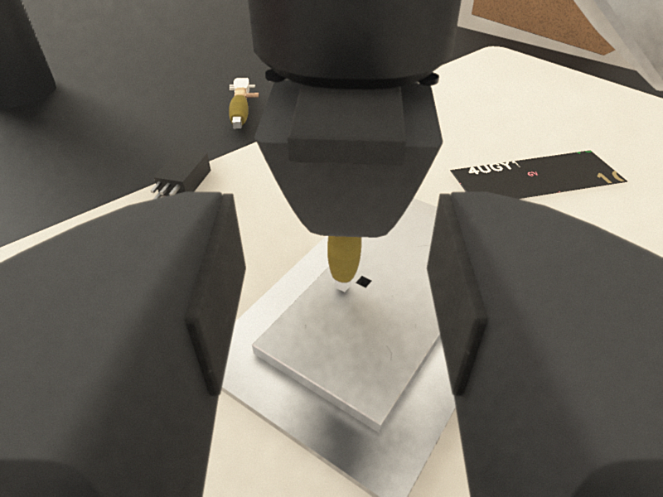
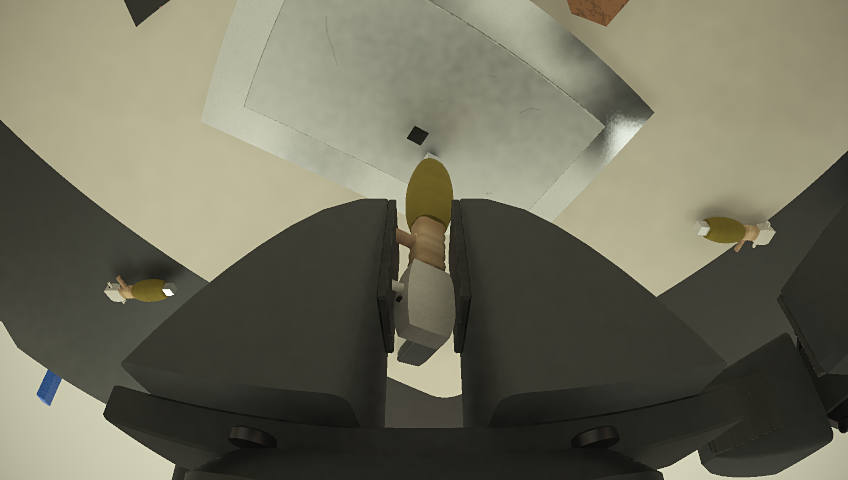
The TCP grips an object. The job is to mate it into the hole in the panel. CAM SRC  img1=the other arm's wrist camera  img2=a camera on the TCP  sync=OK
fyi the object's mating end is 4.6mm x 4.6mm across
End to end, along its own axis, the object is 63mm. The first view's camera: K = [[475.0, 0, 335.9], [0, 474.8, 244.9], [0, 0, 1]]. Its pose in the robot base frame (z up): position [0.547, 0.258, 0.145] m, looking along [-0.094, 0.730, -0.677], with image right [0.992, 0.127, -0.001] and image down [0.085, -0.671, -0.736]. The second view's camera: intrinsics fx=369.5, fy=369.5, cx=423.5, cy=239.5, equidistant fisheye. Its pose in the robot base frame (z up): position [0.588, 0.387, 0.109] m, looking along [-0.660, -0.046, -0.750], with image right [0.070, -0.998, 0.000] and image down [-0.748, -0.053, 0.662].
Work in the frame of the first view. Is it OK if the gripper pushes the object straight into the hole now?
Not yet. Move the object 8.0 mm right and 3.8 mm away from the camera. Then slide it straight in.
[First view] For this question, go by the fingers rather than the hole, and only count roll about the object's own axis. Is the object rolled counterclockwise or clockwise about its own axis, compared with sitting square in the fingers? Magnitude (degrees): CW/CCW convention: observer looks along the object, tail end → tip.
clockwise, 30.1°
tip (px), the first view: (342, 286)
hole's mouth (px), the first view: (363, 281)
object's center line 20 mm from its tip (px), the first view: (344, 247)
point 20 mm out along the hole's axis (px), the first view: (365, 243)
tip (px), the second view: (430, 161)
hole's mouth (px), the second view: (417, 135)
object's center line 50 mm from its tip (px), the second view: (425, 283)
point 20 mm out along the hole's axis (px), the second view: (416, 170)
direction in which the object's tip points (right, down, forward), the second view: [0.03, -0.65, 0.76]
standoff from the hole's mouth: 1.1 mm
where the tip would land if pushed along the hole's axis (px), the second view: (430, 159)
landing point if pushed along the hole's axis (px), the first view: (342, 288)
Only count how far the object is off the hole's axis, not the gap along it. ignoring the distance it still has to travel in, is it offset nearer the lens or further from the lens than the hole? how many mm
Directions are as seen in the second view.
further from the lens, 8.0 mm
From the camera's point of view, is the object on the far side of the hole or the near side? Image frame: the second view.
The far side
